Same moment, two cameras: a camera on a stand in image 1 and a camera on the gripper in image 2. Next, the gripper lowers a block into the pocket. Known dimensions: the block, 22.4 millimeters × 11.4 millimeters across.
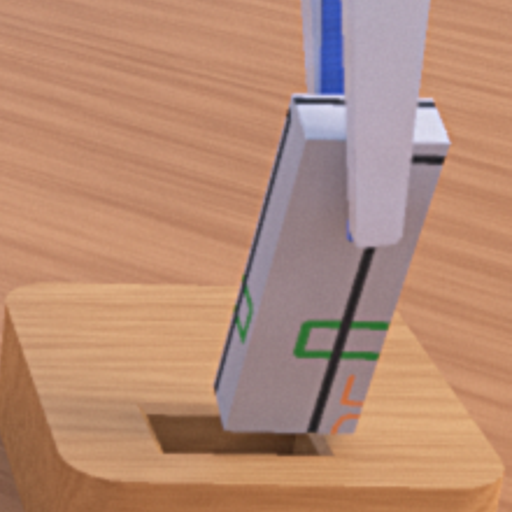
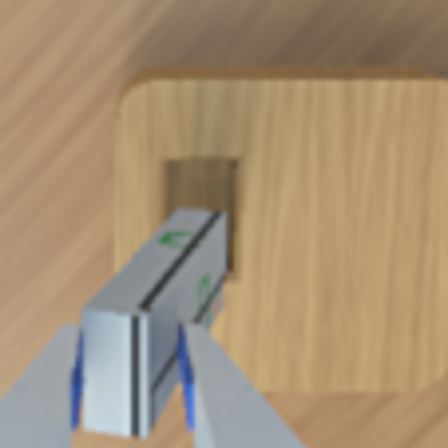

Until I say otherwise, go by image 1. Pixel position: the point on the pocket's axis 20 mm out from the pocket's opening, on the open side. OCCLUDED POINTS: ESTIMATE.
(249, 324)

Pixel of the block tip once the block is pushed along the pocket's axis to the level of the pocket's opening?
(279, 430)

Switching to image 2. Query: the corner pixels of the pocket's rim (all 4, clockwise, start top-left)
(167, 161), (237, 161), (234, 275), (165, 275)

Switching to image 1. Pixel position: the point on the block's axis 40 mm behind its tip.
(335, 233)

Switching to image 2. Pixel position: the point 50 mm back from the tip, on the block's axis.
(137, 343)

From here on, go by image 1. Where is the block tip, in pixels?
(282, 410)

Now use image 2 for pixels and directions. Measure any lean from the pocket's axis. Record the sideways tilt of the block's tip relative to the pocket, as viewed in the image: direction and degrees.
Right, 17.1°

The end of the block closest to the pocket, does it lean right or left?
It leans right.

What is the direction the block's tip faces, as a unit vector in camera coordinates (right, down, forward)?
[0.30, -0.27, 0.91]

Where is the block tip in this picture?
(201, 257)

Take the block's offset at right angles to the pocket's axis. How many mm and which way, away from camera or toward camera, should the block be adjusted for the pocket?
8 mm toward the camera.

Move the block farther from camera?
No

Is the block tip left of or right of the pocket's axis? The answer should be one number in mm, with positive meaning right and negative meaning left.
-2

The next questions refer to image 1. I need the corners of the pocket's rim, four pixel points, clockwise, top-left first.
(147, 406), (299, 409), (323, 452), (165, 449)

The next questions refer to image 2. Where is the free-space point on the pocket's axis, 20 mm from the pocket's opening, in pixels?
(207, 245)

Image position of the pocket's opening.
(201, 219)

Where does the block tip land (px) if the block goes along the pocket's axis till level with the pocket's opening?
(200, 252)

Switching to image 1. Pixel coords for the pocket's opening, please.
(234, 429)

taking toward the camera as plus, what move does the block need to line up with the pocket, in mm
+2 mm

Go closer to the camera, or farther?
Closer.

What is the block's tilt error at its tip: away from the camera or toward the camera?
The tip is off by 16.6° away from the camera.

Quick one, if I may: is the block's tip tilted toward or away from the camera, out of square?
Away
